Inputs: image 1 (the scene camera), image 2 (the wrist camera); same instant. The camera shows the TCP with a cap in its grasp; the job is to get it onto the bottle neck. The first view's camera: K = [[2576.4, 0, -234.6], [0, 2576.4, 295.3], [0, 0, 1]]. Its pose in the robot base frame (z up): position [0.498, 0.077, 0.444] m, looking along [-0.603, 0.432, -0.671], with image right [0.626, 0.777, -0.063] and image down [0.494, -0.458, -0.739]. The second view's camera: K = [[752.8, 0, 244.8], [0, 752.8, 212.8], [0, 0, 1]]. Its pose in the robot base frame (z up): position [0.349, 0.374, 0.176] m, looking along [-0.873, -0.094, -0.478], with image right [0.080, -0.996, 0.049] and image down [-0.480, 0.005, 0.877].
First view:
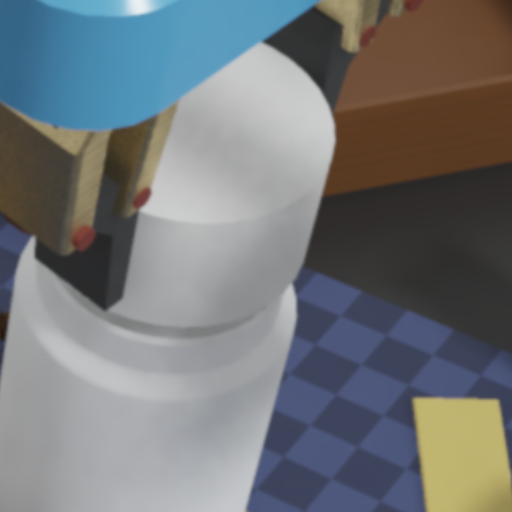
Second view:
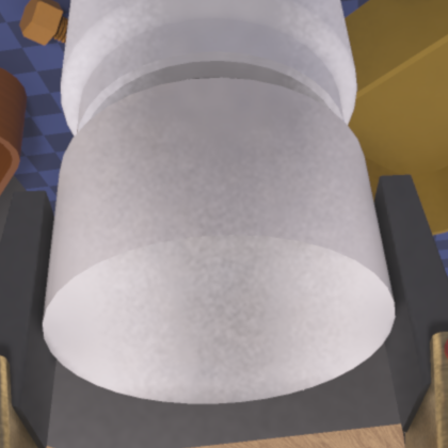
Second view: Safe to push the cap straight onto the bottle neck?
Yes. It's lined up and straight, so push it straight on.
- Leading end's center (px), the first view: (168, 224)
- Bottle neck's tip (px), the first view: (165, 248)
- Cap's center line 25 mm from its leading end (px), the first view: (187, 135)
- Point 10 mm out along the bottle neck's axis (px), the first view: (172, 214)
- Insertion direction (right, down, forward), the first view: [-0.02, 0.66, 0.75]
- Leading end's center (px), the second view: (214, 188)
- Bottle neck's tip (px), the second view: (213, 158)
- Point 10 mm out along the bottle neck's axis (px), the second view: (215, 201)
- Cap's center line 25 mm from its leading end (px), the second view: (220, 310)
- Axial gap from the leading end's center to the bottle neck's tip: 7 mm
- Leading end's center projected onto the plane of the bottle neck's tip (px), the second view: (213, 159)
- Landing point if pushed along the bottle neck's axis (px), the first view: (163, 247)
